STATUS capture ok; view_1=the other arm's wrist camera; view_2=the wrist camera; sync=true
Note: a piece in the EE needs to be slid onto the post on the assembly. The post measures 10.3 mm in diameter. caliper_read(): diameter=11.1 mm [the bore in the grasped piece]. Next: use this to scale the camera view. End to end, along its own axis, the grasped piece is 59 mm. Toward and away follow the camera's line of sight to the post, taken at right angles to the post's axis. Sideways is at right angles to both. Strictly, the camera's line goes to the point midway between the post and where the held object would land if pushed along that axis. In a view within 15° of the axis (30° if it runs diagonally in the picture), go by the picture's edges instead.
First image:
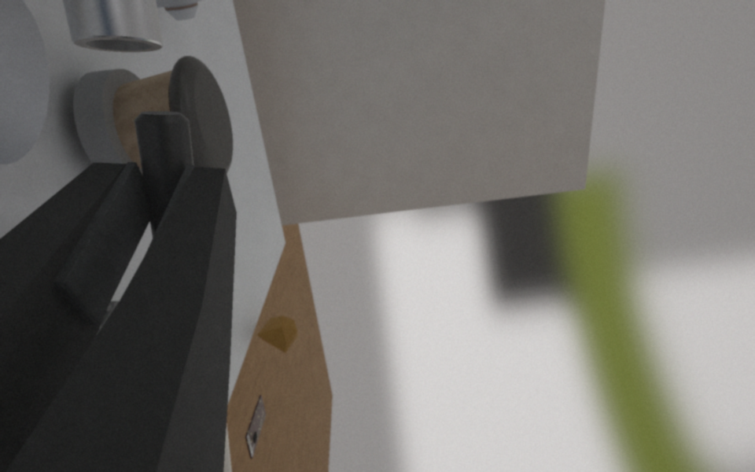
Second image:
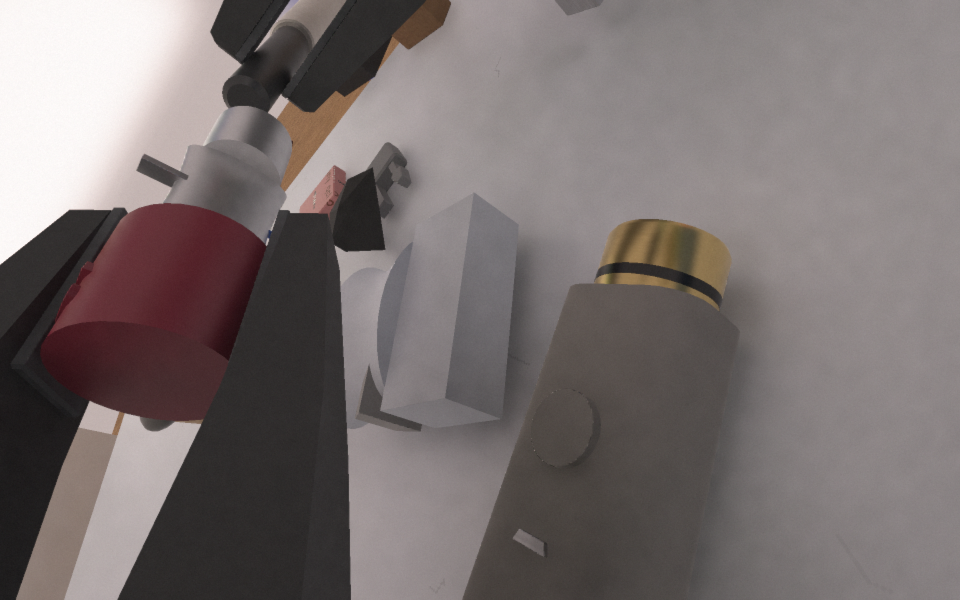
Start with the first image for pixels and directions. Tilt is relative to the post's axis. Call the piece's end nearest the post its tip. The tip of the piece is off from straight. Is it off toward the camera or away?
toward
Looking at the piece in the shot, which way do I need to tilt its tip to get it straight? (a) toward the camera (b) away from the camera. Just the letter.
b
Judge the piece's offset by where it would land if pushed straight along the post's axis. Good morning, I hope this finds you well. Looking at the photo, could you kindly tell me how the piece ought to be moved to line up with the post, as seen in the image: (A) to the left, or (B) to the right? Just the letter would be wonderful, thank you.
B
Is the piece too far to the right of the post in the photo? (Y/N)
N
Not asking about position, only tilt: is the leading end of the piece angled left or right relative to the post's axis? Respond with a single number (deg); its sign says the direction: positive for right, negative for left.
2.2
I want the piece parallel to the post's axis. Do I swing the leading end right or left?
left
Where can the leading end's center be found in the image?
[120, 45]
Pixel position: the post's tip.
[161, 113]
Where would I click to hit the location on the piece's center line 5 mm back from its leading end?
[114, 17]
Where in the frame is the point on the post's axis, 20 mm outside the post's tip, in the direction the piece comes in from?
[146, 4]
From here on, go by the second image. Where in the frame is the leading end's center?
[254, 139]
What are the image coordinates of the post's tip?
[244, 100]
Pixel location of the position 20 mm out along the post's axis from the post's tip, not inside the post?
[214, 137]
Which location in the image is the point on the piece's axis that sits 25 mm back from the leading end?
[220, 215]
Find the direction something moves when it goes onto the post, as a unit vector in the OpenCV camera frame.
[-0.05, -0.65, 0.76]
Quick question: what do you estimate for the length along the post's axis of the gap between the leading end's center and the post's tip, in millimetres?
12.4
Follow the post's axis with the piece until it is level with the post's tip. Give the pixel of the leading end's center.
[269, 117]
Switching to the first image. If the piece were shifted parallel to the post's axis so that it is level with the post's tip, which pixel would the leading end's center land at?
[130, 111]
